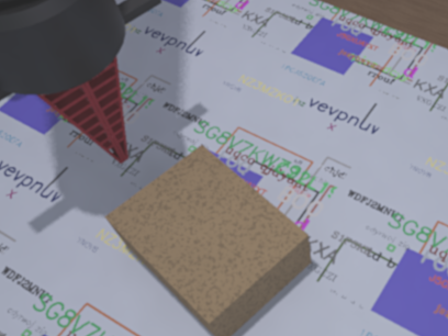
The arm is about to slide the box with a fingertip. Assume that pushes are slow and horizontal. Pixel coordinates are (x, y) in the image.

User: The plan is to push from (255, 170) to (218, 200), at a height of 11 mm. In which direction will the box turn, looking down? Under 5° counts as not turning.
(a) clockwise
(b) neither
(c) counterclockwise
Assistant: c
